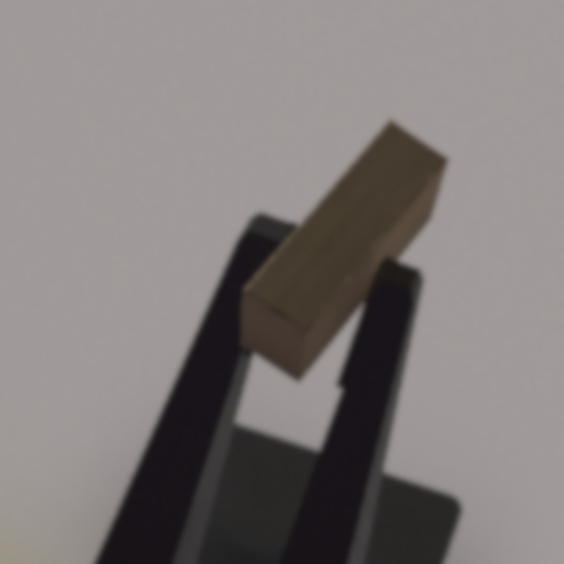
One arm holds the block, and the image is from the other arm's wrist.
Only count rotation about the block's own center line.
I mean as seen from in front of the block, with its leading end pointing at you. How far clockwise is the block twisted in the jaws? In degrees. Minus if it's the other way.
15
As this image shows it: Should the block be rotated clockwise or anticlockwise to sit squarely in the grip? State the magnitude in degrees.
Anticlockwise, 15 deg
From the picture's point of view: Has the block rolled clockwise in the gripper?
Yes
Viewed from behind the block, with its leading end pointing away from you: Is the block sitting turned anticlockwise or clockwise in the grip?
Anticlockwise
